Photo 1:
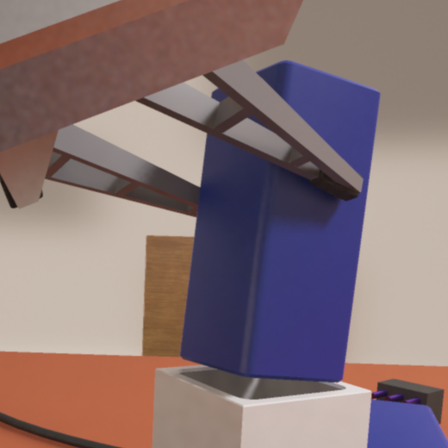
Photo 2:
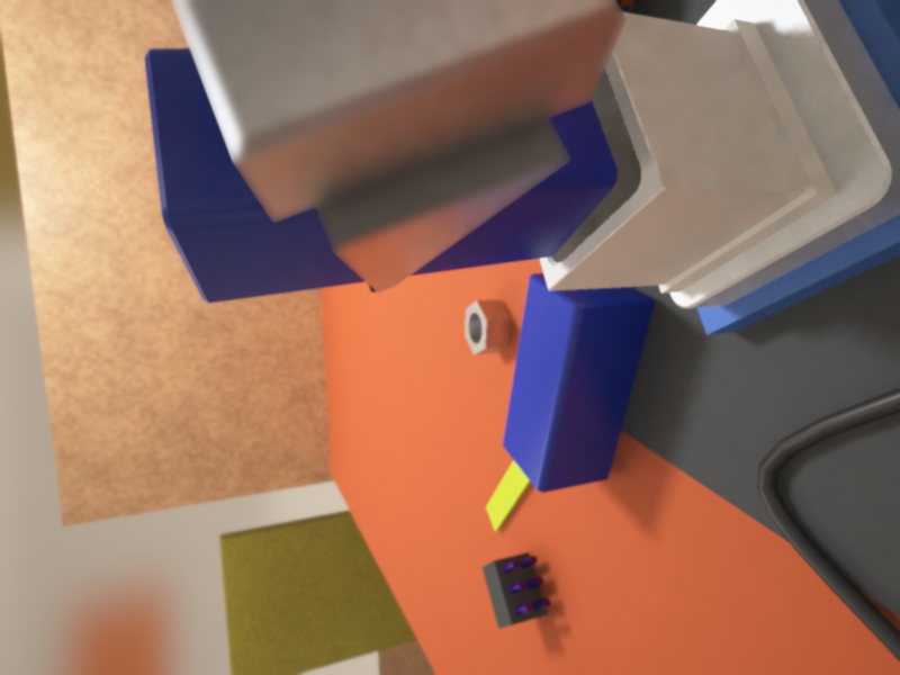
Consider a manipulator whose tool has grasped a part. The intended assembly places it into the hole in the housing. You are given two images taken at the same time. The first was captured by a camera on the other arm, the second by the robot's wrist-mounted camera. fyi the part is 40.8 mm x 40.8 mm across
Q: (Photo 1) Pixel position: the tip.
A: (257, 370)
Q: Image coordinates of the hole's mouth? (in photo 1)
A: (257, 378)
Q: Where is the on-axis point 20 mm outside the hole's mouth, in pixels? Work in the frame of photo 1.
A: (261, 320)
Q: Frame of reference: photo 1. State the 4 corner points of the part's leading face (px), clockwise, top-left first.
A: (179, 358), (266, 364), (342, 383), (245, 377)
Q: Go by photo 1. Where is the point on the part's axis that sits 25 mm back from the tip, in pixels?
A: (266, 296)
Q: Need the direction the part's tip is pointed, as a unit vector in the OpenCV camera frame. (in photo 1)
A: [-0.12, 0.99, 0.04]
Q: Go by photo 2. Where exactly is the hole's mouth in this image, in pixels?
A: (570, 163)
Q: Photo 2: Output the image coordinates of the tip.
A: (560, 157)
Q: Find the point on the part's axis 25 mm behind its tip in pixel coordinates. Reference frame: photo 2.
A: (472, 164)
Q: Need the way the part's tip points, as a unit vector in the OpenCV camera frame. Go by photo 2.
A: [0.95, -0.16, 0.27]
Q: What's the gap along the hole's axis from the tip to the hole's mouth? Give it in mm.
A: 3.3 mm
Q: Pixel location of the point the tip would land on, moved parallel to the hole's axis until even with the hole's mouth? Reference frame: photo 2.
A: (571, 158)
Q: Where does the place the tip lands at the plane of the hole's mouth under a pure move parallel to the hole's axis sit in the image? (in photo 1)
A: (256, 379)
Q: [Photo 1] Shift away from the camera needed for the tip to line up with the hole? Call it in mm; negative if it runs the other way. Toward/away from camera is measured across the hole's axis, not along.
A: 1.4
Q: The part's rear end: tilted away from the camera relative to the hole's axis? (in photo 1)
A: yes
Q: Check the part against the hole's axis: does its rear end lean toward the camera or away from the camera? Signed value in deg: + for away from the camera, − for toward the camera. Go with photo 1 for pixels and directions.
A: 6
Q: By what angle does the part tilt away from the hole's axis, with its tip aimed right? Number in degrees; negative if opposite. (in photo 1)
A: -4
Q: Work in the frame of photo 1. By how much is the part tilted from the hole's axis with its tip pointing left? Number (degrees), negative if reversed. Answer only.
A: 4
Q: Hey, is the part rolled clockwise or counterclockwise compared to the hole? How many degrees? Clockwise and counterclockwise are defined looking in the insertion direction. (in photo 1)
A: clockwise, 2°
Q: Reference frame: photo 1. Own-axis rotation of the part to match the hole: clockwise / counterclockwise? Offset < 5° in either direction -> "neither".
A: neither
